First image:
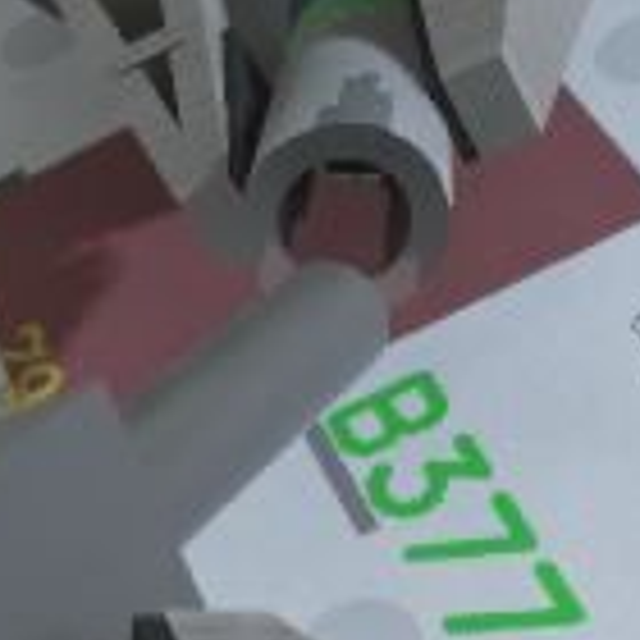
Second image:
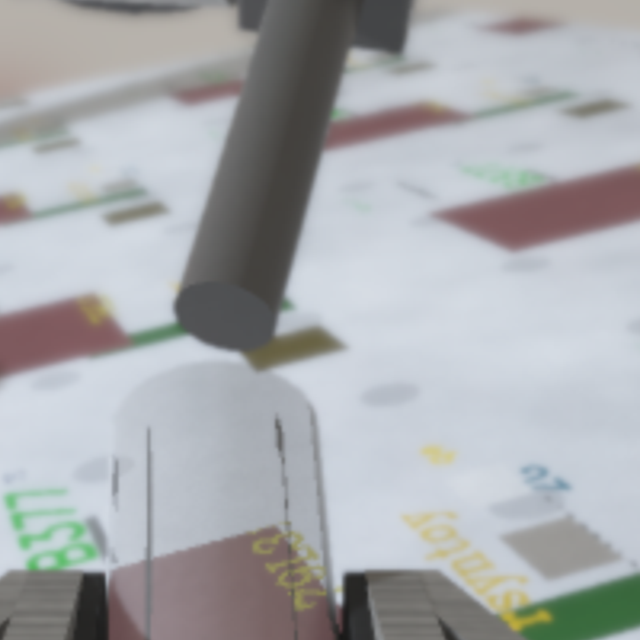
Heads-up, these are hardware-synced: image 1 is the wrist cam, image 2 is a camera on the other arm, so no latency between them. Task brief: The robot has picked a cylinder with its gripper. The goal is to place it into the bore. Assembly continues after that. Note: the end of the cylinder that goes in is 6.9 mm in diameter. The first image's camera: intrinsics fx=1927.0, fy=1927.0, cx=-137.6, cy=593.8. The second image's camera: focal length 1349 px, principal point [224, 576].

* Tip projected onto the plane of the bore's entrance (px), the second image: [230, 452]
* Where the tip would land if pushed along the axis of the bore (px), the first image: [338, 250]
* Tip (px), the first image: [327, 322]
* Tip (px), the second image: [224, 318]
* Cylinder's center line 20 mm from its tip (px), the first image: [177, 452]
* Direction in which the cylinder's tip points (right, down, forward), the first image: [0.54, -0.41, 0.74]
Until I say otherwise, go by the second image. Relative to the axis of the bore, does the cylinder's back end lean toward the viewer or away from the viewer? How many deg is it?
9.4° toward
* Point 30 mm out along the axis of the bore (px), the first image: [311, 432]
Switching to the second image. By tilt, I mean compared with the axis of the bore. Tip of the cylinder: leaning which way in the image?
Left
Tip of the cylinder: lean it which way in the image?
Right
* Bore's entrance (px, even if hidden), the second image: [214, 436]
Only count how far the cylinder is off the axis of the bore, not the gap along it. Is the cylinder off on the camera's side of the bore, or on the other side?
the other side
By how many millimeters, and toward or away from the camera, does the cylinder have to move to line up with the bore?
1.4 mm toward the camera.
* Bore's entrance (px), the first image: [343, 223]
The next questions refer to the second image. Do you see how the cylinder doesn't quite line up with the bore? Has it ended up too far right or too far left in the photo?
It's ended up too far right.
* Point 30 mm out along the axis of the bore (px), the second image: [205, 132]
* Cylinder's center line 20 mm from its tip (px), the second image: [287, 100]
